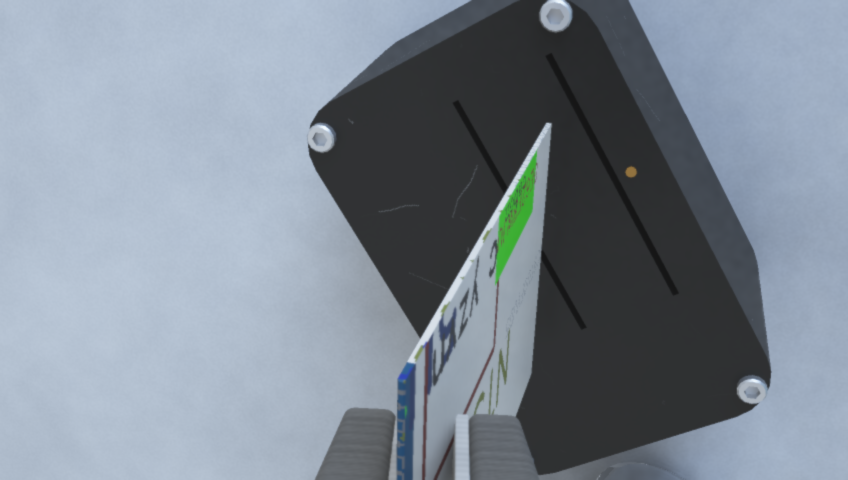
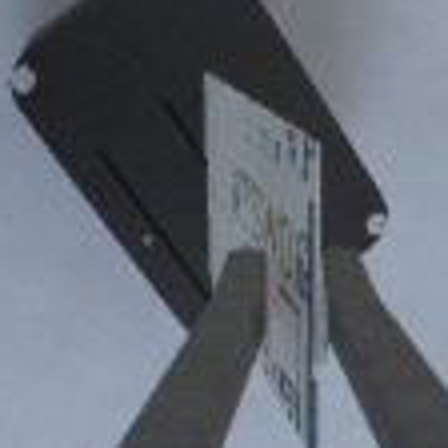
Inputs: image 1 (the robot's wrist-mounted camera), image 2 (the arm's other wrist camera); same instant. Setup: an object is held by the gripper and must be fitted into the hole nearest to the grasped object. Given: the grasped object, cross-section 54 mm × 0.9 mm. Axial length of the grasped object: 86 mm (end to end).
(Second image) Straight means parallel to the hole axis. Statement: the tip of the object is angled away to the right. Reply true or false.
false
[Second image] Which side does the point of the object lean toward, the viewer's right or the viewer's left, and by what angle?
The viewer's left, 3°
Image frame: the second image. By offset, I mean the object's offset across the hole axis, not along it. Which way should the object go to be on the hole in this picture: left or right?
right
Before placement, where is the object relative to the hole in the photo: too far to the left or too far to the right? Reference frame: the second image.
It's too far to the left.
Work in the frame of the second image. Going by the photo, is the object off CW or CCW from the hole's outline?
It's off 32° CW.
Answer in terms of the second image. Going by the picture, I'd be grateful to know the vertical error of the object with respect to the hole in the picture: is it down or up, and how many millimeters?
Up, 4 mm
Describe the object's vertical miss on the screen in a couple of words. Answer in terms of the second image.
Too far up
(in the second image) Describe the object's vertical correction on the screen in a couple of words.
Move it down
